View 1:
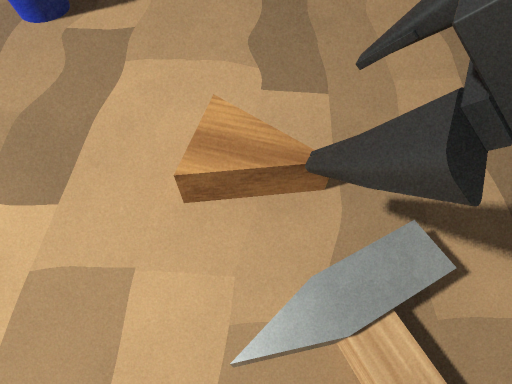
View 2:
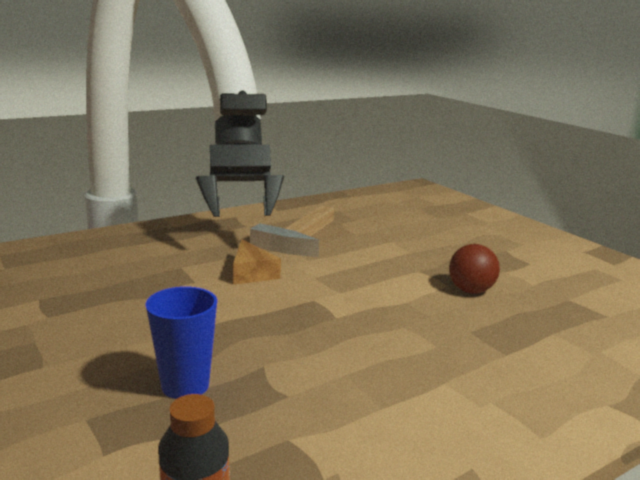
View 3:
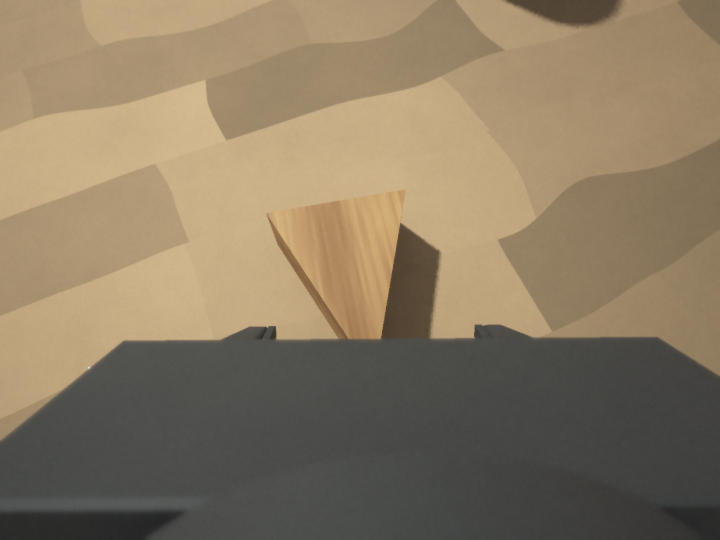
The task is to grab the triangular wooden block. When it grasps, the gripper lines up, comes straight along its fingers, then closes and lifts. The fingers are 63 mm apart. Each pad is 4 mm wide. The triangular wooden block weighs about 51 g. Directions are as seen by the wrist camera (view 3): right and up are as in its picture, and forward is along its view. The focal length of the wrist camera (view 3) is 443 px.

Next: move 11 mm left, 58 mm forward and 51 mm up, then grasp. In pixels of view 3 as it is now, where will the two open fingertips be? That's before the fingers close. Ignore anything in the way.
(277, 200) and (417, 199)

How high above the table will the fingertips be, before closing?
37 mm

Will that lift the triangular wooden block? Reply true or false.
false
